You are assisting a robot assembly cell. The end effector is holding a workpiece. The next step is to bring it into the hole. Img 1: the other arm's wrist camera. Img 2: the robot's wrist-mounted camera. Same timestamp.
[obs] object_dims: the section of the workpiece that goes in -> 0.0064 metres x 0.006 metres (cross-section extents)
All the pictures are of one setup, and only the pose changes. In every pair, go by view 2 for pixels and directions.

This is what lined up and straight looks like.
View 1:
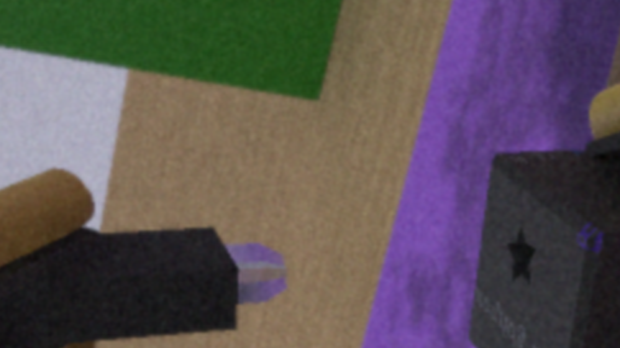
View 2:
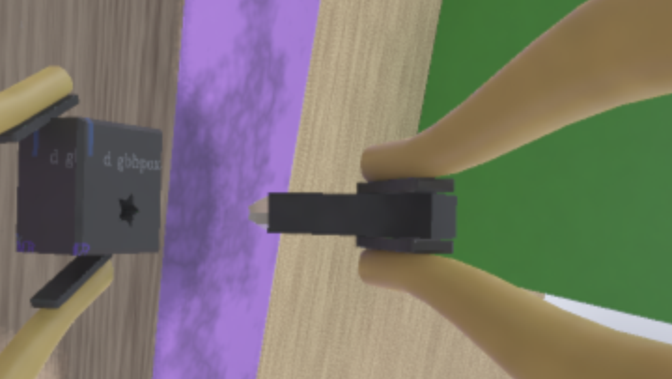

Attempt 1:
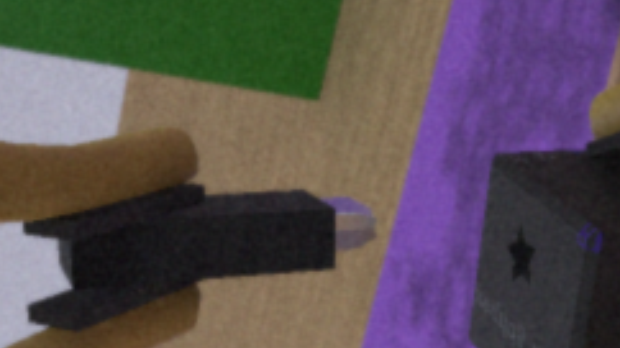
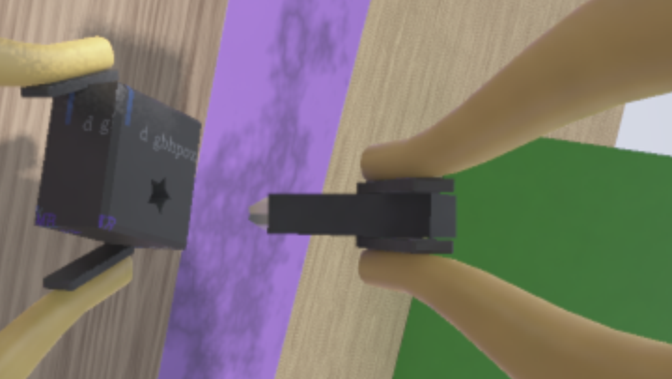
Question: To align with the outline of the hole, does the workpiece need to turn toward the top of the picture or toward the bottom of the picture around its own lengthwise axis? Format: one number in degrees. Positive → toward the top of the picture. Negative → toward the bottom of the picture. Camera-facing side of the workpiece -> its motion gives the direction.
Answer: +9.6
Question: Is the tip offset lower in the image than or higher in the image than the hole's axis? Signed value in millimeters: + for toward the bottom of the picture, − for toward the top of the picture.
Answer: +3

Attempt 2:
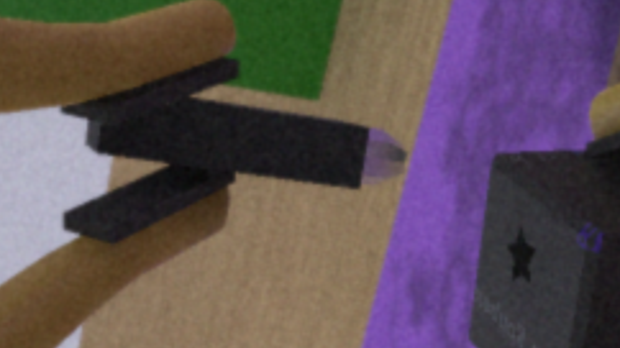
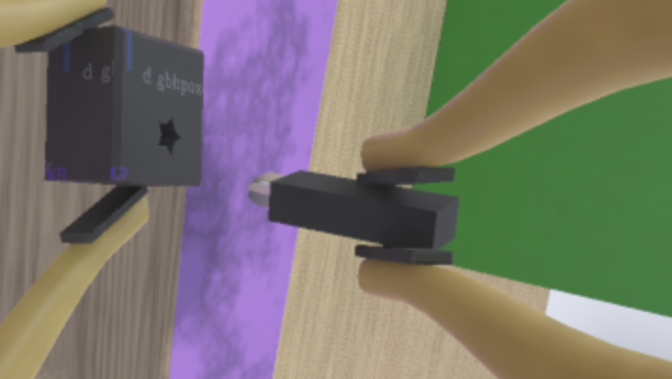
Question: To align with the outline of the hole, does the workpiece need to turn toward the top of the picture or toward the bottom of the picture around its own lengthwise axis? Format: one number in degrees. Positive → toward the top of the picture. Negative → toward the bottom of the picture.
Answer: +13.0
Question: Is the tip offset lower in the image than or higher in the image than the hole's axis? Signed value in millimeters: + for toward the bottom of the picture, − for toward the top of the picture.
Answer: +10

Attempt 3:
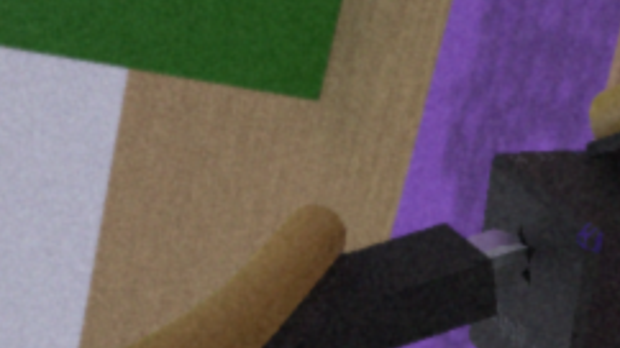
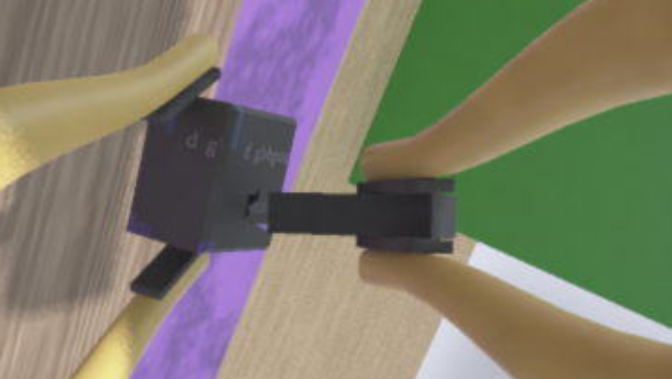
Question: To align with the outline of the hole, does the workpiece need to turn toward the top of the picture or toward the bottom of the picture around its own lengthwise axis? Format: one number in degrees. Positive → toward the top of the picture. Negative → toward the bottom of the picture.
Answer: 0.0
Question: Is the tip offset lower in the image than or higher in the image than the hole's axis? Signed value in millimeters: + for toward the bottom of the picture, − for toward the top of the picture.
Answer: +1

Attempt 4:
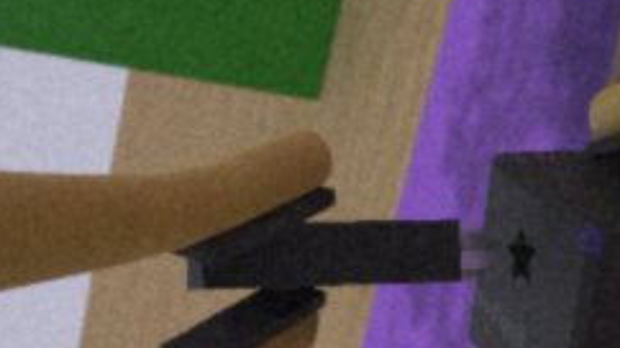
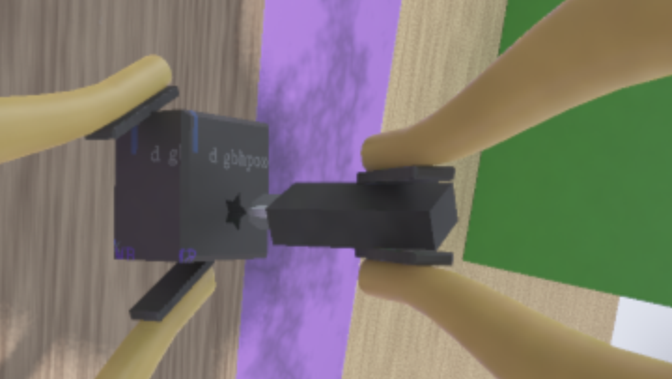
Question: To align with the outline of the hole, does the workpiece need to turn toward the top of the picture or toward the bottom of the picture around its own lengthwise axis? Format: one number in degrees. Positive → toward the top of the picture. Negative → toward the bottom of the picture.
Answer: +25.3
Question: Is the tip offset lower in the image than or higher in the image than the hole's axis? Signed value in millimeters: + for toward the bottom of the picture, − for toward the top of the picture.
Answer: 0

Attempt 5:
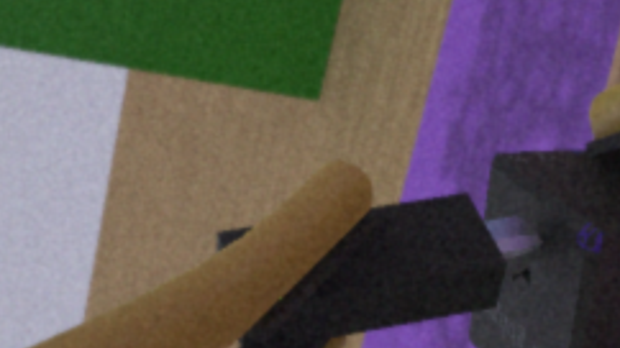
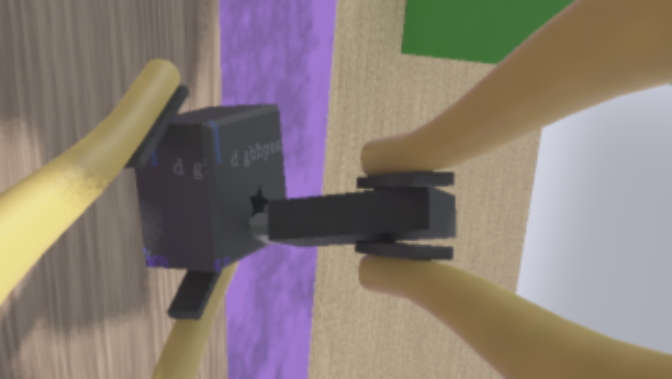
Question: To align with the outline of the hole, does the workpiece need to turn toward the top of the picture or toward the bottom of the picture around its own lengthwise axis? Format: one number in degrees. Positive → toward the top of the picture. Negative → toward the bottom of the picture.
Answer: -20.9
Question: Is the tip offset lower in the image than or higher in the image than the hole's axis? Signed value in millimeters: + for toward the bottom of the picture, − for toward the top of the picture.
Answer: +4
